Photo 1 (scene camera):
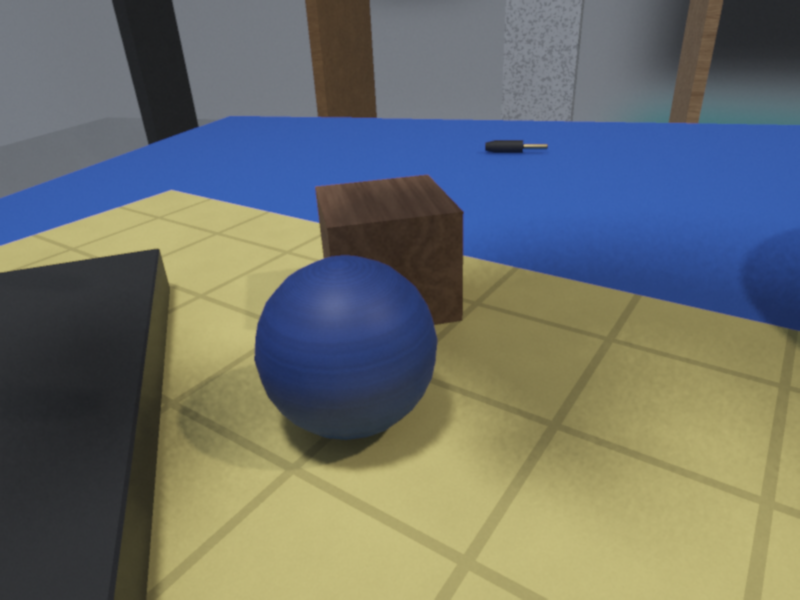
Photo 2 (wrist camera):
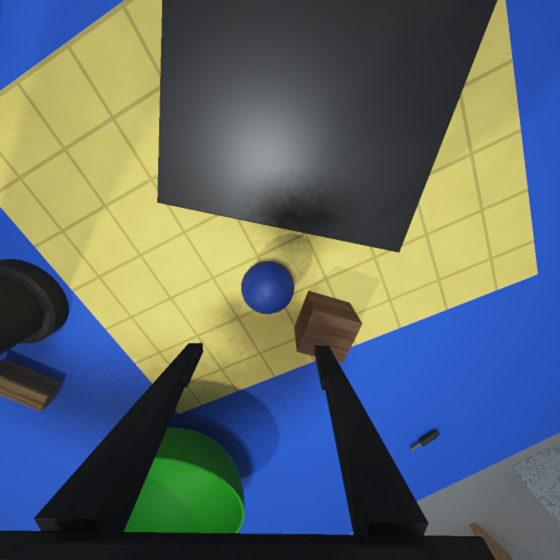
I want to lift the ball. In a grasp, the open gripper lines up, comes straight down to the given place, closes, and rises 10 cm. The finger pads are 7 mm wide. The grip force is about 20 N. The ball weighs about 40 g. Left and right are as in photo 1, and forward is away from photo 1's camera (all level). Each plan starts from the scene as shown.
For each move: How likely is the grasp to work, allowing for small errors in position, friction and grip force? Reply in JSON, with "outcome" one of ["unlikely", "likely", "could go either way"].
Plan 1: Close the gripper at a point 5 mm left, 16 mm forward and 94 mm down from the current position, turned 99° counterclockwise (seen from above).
{"outcome": "could go either way"}
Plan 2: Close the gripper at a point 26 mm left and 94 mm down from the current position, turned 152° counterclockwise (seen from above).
{"outcome": "unlikely"}
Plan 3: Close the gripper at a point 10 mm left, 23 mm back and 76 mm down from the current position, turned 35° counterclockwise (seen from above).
{"outcome": "unlikely"}
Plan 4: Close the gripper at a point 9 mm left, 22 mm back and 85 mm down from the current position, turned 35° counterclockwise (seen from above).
{"outcome": "unlikely"}
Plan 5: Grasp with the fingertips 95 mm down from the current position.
{"outcome": "likely"}
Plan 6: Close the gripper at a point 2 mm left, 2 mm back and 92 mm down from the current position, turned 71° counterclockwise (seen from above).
{"outcome": "likely"}
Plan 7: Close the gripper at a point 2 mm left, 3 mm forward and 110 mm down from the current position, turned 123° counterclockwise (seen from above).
{"outcome": "likely"}
